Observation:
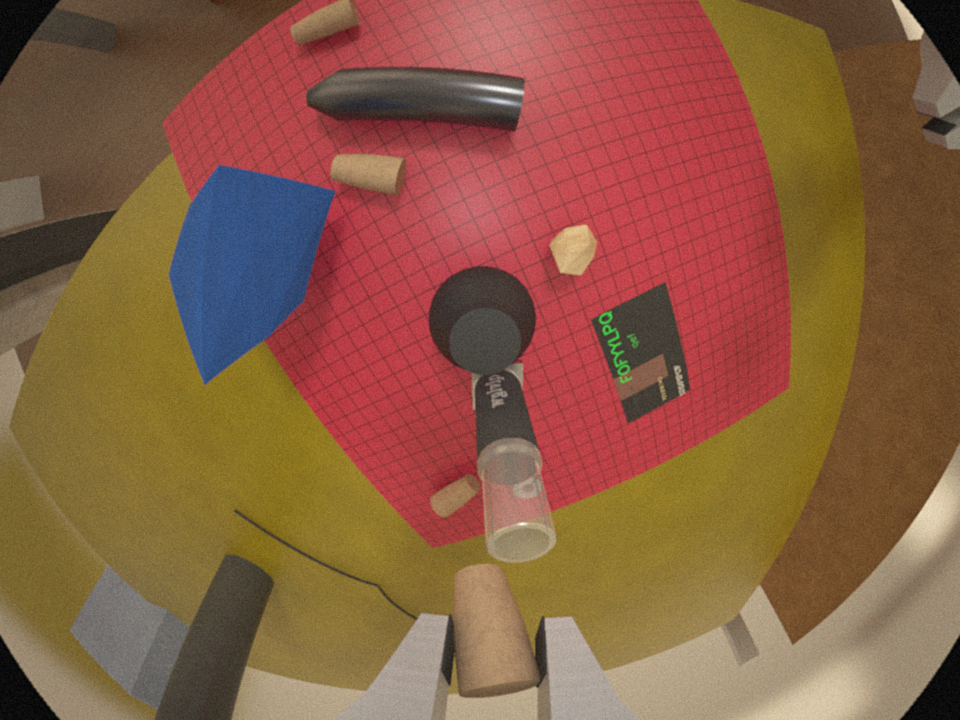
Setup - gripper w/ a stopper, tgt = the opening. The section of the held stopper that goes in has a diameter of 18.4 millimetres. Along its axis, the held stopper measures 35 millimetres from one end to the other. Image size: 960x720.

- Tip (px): (478, 576)
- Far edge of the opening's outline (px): (521, 559)
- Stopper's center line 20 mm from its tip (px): (490, 638)
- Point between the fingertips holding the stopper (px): (496, 628)
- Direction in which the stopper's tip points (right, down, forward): [-0.15, -0.42, 0.90]
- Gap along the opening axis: 16.3 mm
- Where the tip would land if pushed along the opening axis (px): (477, 533)
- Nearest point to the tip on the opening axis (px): (527, 585)
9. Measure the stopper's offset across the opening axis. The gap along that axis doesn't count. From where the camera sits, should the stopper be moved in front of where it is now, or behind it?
behind
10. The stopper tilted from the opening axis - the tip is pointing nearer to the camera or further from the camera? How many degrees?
1 degree nearer
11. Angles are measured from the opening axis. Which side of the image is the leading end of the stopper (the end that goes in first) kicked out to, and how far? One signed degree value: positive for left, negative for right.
7°
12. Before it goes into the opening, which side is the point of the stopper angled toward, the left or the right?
It's angled toward the left.
